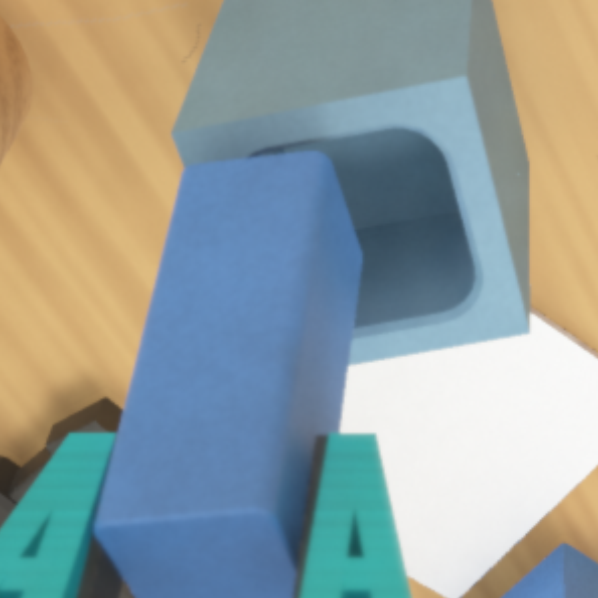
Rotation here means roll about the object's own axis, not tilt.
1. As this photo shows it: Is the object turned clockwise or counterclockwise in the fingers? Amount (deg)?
8° counterclockwise
